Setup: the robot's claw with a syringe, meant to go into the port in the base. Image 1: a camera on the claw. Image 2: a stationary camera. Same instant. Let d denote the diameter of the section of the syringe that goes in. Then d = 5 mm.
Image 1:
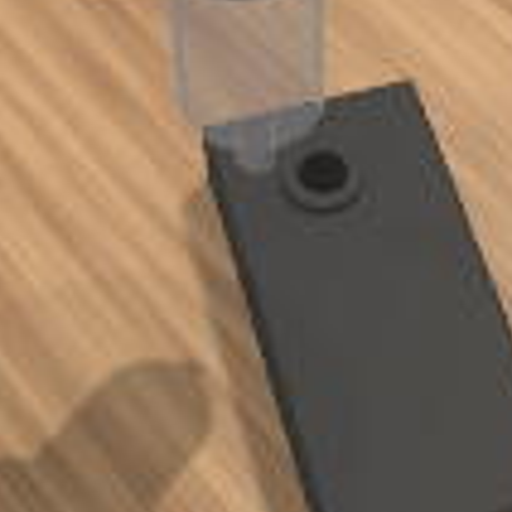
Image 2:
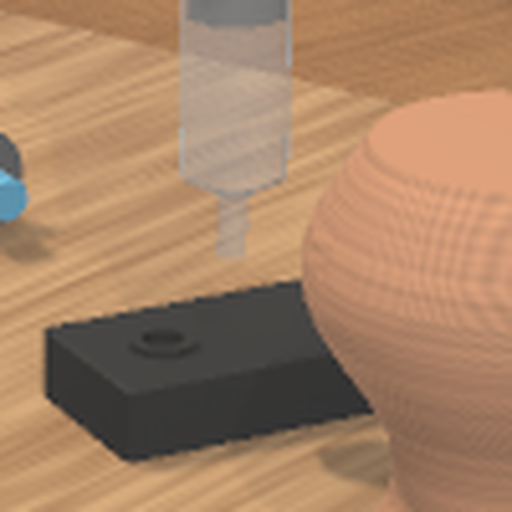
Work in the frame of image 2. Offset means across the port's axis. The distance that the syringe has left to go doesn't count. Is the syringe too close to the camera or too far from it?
Too close
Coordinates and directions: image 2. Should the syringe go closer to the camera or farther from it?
Farther
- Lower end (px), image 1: (256, 159)
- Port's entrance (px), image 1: (323, 172)
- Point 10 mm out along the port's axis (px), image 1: (322, 127)
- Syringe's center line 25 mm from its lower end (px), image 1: (247, 25)
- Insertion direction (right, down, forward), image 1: [0.04, 0.47, 0.88]
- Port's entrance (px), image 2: (162, 337)
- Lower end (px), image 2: (231, 254)
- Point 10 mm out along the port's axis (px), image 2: (163, 278)
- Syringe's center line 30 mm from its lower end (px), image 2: (235, 64)
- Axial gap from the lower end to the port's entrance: 16.1 mm
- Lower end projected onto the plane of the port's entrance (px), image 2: (230, 352)
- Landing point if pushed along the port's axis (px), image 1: (261, 230)
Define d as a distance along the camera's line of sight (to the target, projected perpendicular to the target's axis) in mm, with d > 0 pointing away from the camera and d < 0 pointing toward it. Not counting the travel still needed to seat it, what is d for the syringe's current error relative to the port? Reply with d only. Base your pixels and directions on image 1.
-8.6
